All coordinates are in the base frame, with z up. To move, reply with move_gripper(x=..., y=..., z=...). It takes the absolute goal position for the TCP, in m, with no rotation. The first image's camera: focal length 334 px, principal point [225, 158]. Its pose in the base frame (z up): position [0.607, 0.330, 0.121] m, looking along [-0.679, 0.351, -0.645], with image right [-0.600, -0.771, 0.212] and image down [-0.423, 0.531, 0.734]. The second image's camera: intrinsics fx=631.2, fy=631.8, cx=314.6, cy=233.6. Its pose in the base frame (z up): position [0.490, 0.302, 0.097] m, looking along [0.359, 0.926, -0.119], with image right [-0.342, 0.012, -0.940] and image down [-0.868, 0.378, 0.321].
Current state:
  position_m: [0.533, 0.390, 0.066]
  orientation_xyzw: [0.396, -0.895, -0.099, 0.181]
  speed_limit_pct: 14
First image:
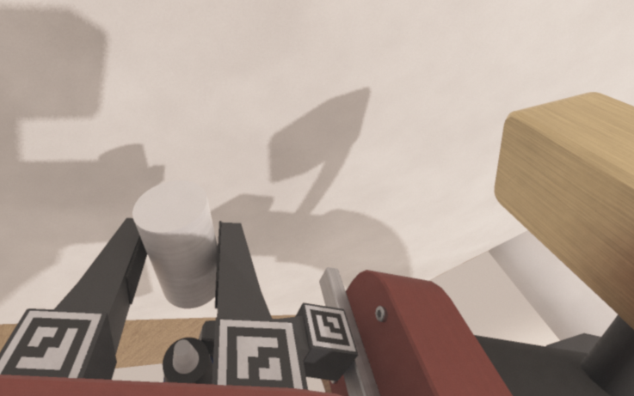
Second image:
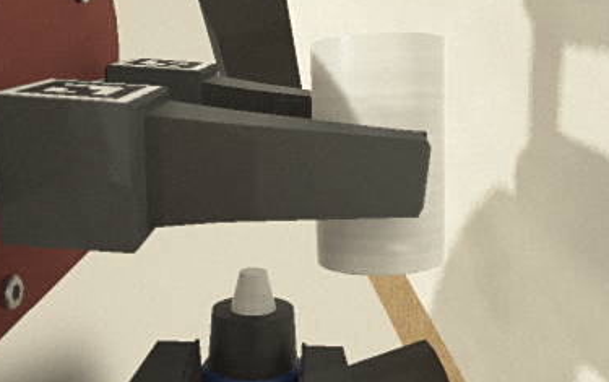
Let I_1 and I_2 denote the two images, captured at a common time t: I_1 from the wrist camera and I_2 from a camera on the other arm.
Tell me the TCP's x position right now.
0.533 m
